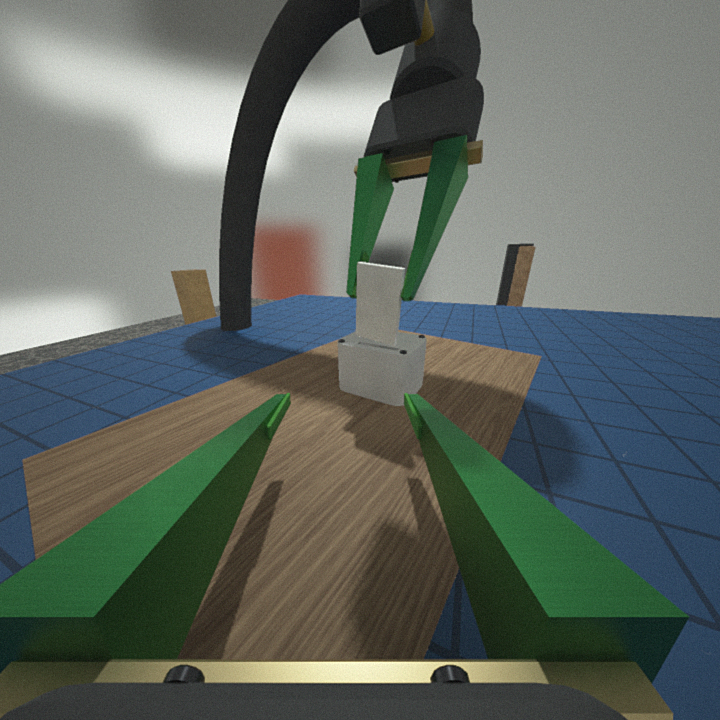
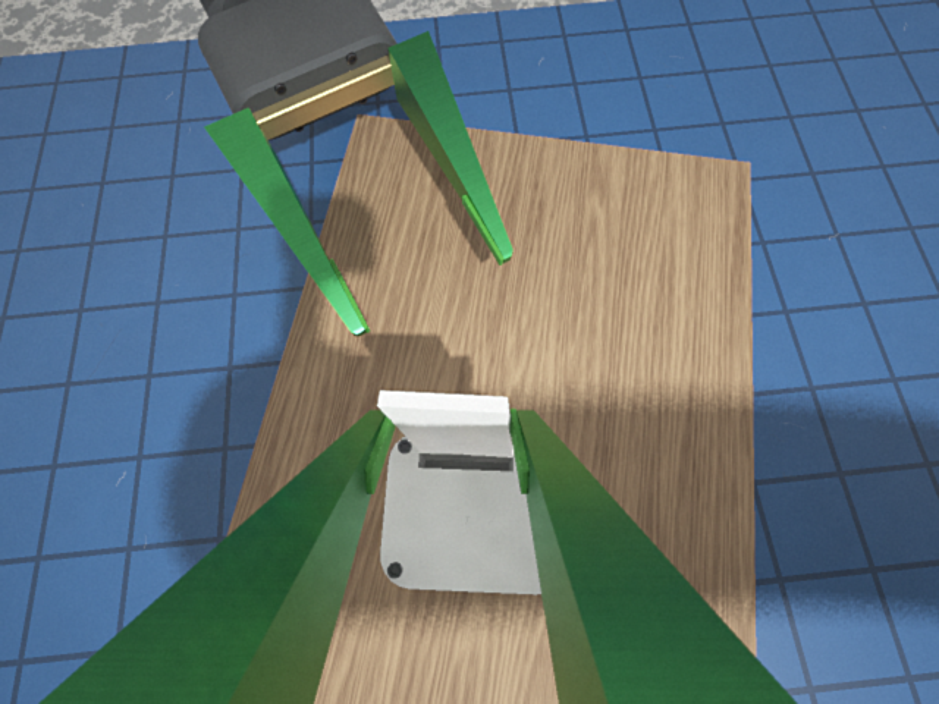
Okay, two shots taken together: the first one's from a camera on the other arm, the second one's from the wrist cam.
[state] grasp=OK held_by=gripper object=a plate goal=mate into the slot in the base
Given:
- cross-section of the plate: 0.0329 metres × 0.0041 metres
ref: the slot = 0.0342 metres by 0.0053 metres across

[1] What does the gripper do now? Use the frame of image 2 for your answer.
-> Swing the plate's back end 5 degrees to the right and 5 degrees toward the bottom of the picture, pivoting on its tip. Turn it 3 degrees anticlockwise, as seen from its back end. Shift the plate 4.0 mm toward the bottom of the picture. Then guide it straight in.
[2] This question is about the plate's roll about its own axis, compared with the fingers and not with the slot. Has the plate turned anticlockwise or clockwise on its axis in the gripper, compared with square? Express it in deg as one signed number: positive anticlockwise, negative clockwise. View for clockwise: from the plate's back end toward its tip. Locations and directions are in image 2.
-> -5
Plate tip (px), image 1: (375, 339)
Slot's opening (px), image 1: (378, 346)
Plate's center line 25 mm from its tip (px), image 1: (377, 307)
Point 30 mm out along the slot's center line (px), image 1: (378, 306)
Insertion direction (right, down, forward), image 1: [0.01, 0.92, 0.39]
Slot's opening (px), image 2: (465, 462)
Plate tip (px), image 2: (466, 448)
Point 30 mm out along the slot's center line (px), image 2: (463, 451)
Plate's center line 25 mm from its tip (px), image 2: (456, 430)
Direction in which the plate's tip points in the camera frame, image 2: [0.11, 0.41, 0.91]
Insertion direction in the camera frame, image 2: [0.02, 0.32, 0.95]
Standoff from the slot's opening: 6.2 mm
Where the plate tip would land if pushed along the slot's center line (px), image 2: (466, 451)
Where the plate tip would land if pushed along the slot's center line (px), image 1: (375, 347)
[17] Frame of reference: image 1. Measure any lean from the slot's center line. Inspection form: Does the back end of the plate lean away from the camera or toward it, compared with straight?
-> The back end leans 7° toward the camera.
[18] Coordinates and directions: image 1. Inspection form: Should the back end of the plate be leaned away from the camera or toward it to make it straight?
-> The back end should be leaned 7° away from the camera.
